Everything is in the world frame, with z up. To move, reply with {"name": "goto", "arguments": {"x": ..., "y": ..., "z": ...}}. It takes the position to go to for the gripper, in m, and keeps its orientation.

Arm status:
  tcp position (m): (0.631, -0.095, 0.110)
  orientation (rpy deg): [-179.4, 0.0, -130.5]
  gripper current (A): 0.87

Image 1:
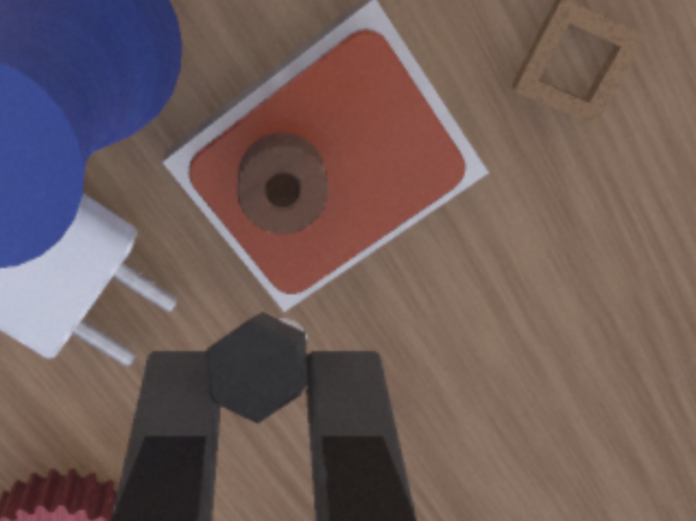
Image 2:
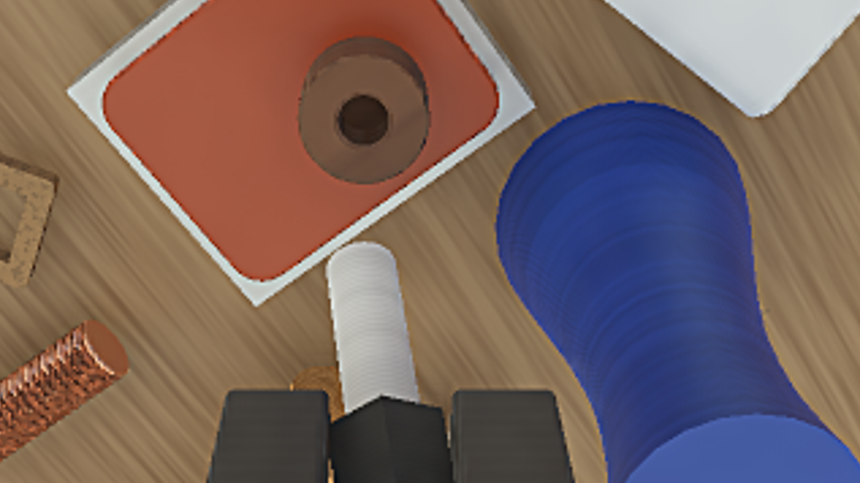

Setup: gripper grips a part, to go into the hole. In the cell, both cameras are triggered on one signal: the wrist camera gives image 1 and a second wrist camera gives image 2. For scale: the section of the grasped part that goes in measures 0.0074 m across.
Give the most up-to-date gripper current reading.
0.87 A
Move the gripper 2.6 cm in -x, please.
{"name": "goto", "arguments": {"x": 0.605, "y": -0.095, "z": 0.110}}
